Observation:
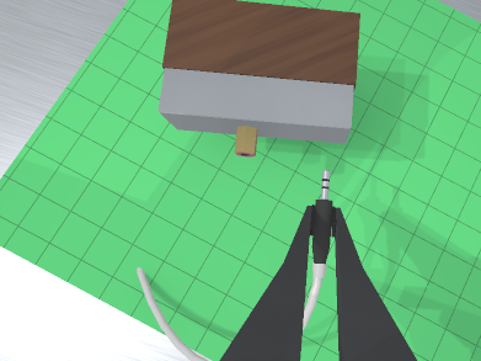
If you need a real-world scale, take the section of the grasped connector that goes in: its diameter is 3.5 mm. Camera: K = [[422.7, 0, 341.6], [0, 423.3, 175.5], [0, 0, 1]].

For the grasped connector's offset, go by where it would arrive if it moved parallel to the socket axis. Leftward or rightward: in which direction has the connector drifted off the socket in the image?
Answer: Rightward
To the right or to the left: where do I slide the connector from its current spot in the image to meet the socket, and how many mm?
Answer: To the left, 37.7 mm
